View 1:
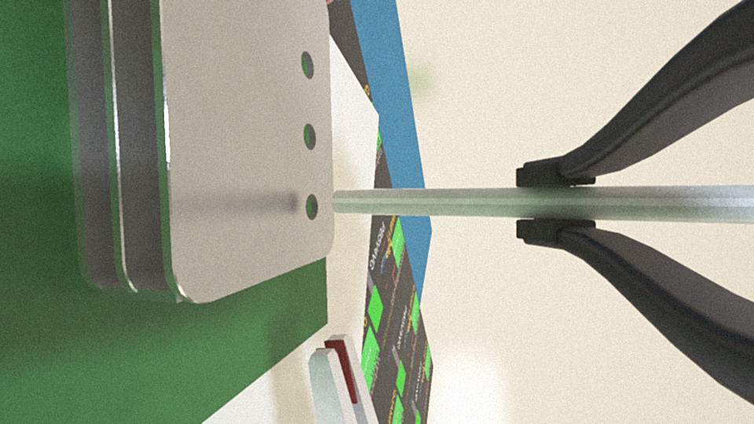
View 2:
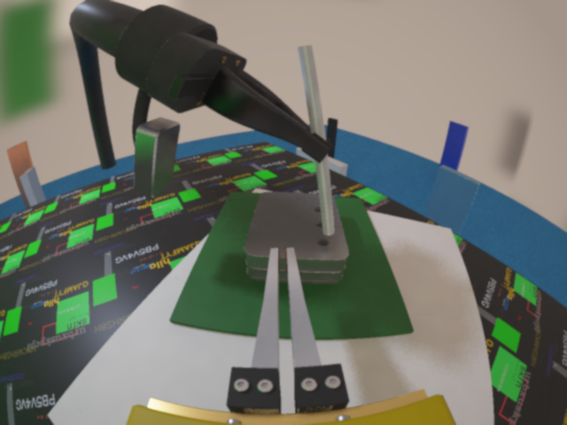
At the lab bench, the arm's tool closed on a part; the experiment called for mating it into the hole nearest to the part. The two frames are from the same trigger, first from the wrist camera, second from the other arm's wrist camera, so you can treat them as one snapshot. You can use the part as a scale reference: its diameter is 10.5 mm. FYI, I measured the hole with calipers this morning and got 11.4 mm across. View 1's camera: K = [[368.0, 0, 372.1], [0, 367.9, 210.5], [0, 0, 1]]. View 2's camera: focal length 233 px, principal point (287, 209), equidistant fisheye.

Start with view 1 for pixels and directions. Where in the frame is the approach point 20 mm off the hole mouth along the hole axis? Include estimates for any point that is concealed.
(355, 206)
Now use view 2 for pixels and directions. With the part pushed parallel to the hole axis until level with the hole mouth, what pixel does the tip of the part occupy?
(327, 241)
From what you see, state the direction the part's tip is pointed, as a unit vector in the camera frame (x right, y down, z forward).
[0.17, 0.84, 0.52]
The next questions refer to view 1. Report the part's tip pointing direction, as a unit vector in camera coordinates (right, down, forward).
[-0.87, -0.02, 0.50]
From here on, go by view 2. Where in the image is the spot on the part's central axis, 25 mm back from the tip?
(326, 209)
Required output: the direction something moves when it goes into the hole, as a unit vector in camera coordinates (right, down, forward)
[-0.04, 0.85, 0.52]
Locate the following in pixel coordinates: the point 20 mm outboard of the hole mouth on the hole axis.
(325, 225)
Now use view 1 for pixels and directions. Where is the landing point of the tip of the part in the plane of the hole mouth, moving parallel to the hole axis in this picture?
(316, 202)
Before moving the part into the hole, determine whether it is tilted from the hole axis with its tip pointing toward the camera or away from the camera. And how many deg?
12° away
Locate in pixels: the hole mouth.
(312, 207)
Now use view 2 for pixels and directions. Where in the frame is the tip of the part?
(328, 232)
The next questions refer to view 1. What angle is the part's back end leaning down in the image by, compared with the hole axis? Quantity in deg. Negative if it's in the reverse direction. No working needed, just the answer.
1
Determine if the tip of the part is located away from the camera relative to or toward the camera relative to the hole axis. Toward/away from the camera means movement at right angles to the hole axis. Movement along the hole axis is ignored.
away
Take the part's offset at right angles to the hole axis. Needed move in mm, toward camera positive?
4.3 mm
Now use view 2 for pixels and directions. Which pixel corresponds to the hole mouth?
(323, 242)
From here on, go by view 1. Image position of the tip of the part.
(339, 201)
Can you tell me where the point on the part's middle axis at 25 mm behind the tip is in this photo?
(390, 201)
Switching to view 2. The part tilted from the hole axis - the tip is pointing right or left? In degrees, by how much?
11° right
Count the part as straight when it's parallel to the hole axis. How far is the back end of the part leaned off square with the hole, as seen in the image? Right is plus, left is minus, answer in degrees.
-11°
